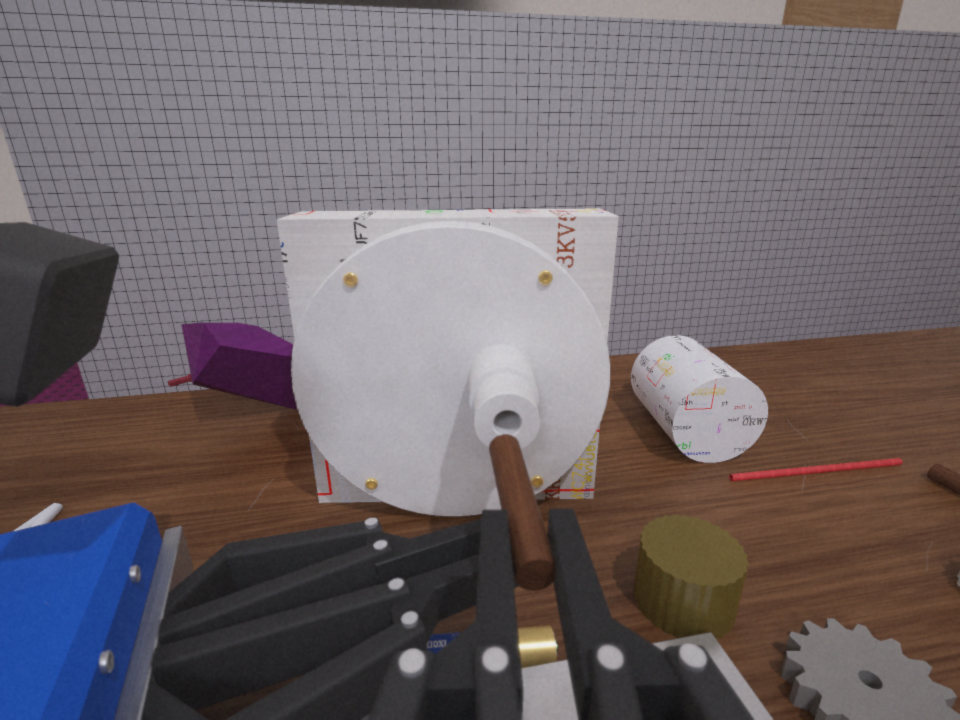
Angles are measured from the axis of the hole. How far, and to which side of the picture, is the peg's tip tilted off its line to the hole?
4.6° to the left

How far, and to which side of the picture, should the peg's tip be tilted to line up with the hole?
4.6° to the right

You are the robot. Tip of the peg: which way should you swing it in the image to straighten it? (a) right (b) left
a

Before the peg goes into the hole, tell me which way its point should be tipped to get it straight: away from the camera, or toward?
Away

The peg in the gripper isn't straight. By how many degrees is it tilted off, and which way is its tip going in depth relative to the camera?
4.4°, tip toward the camera

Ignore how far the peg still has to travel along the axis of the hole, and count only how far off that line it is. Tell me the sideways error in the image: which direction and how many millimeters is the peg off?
Left, 2 mm

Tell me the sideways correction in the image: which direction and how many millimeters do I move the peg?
Right, 2 mm

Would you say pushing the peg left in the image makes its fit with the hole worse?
Yes

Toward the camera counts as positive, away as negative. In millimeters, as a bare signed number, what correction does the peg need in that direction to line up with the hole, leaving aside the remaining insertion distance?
-5

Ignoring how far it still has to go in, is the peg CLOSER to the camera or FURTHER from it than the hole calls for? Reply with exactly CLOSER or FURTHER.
CLOSER
